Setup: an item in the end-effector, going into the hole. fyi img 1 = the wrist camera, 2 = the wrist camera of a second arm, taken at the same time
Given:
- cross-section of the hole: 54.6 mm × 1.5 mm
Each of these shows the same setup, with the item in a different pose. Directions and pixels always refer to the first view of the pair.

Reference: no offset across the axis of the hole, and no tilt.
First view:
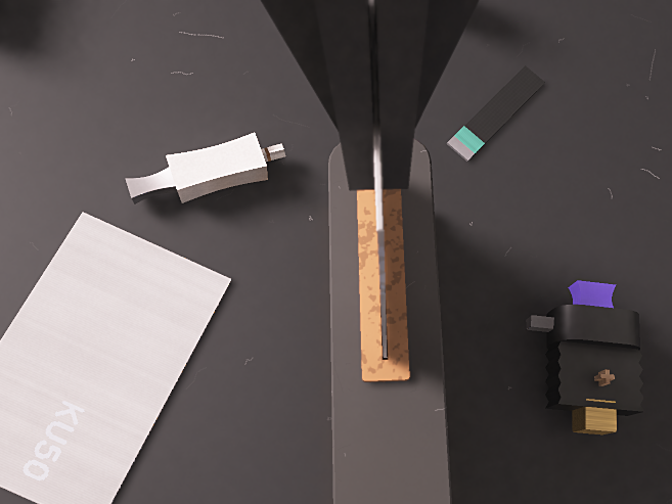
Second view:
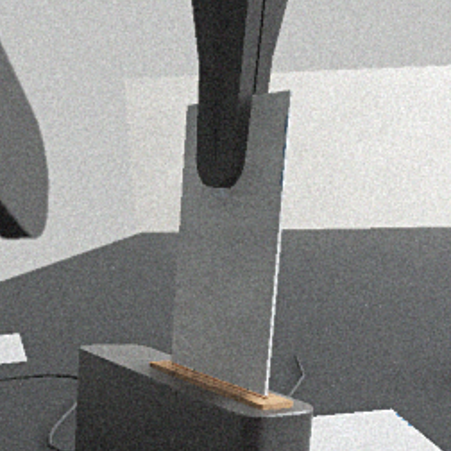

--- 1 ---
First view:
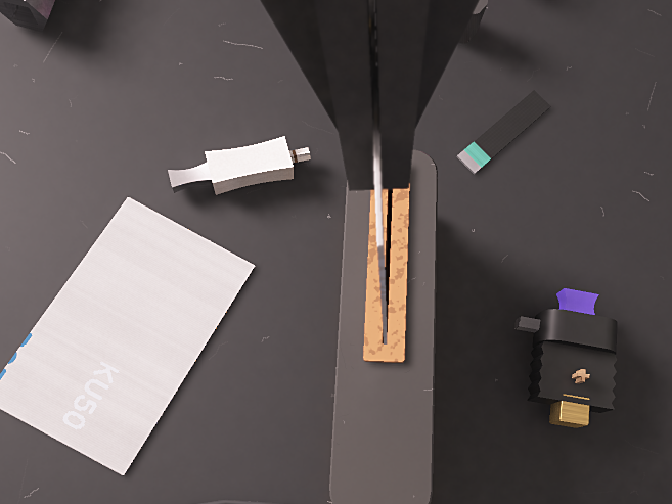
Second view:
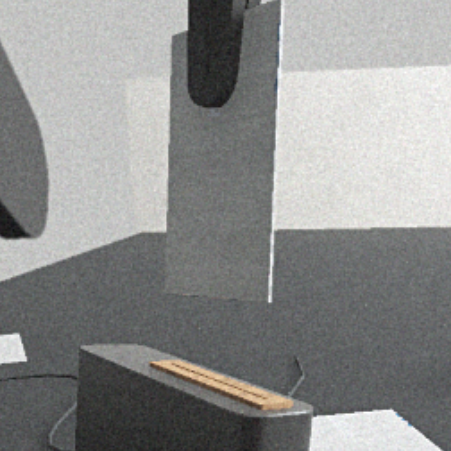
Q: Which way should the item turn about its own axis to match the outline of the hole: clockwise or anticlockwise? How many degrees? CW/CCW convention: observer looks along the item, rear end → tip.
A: 4° clockwise
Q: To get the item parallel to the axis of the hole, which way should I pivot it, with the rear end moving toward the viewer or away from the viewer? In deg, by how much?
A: 4° away
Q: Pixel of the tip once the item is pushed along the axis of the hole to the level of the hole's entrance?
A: [382, 274]
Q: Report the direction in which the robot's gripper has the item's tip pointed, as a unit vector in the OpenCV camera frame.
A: [0.00, 0.21, 0.98]

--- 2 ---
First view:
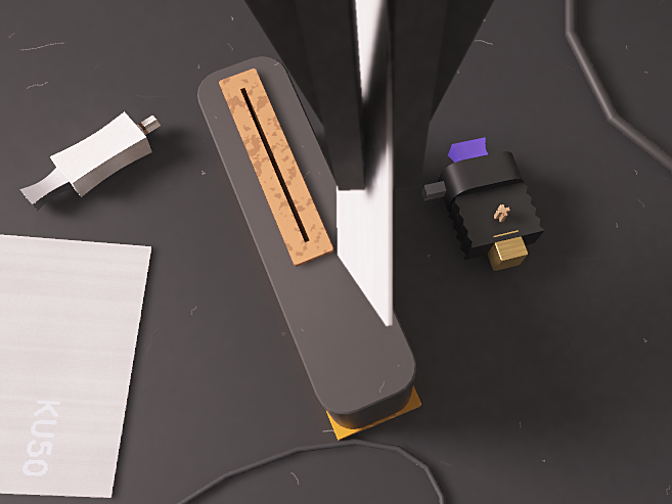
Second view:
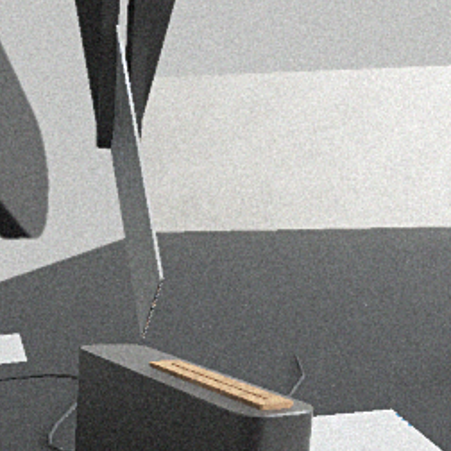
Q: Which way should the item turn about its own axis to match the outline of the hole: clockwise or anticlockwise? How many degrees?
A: 21° anticlockwise
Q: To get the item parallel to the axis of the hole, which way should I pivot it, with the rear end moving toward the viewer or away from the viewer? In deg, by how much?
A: 29° away
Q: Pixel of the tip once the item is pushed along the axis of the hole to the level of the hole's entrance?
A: [342, 186]
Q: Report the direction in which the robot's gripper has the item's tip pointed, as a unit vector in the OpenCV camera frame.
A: [-0.16, -0.20, 0.97]
